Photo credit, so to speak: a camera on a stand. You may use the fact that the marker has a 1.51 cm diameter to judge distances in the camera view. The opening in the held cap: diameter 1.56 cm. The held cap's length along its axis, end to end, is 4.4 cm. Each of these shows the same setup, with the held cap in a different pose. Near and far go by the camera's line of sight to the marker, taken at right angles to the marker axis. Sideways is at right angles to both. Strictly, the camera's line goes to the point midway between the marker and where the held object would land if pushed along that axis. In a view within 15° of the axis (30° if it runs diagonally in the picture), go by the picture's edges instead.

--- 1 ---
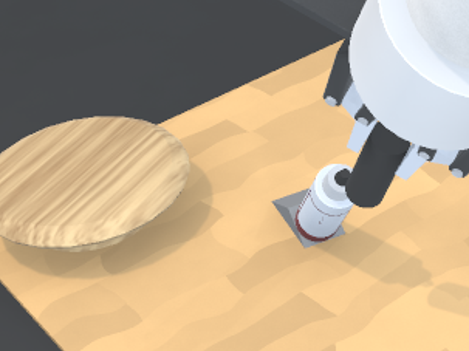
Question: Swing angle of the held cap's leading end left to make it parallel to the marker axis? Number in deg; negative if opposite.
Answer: -3
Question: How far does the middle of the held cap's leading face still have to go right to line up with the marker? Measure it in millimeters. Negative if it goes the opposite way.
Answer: -8
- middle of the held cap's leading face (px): [364, 191]
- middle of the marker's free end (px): [345, 173]
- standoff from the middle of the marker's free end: 2 mm

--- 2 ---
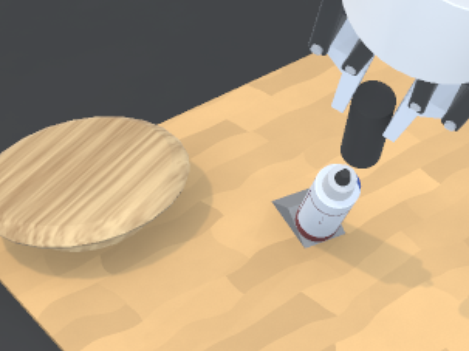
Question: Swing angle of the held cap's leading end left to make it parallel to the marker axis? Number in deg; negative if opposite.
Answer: 8
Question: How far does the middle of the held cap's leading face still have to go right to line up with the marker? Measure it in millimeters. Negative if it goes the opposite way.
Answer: -1
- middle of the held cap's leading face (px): [360, 150]
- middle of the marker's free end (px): [345, 173]
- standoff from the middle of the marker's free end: 27 mm

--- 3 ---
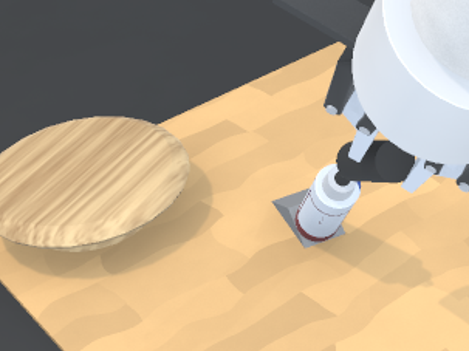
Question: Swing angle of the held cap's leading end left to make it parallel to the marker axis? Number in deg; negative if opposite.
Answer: -19
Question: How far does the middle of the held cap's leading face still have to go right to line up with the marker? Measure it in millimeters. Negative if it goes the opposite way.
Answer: -1
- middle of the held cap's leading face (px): [354, 161]
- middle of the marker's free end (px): [345, 173]
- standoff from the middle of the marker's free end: 14 mm

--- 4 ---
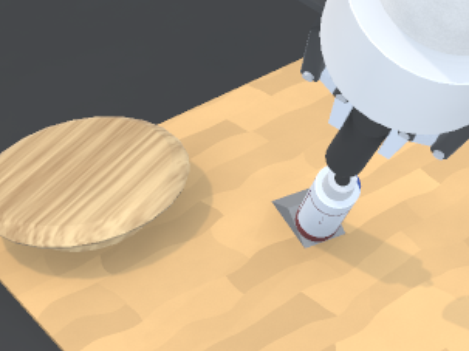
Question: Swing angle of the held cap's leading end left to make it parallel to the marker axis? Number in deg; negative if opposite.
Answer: -2
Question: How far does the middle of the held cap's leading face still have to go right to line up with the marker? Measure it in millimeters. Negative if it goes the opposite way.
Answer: 3
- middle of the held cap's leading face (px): [345, 158]
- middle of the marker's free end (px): [345, 173]
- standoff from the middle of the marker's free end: 24 mm

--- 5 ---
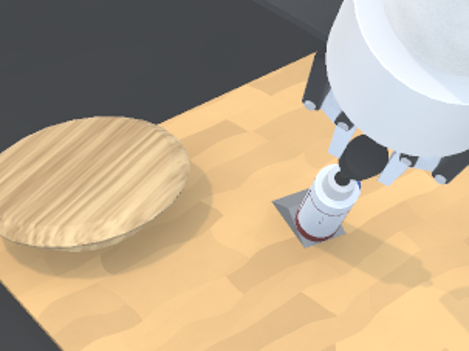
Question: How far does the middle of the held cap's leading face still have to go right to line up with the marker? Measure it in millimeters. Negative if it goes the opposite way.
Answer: -2
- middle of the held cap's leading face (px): [358, 160]
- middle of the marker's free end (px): [345, 173]
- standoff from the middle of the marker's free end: 15 mm

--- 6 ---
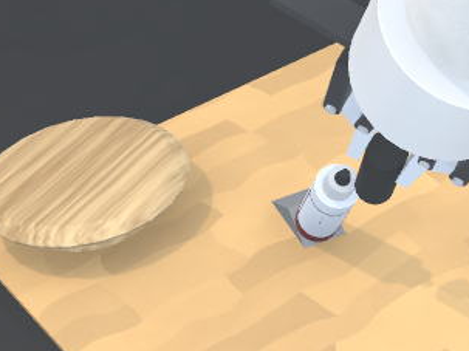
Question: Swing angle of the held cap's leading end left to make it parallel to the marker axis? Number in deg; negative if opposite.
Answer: 5
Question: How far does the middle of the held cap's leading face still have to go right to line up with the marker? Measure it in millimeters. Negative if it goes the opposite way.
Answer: -13
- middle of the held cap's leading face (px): [374, 186]
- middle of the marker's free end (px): [345, 173]
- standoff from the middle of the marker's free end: 2 mm
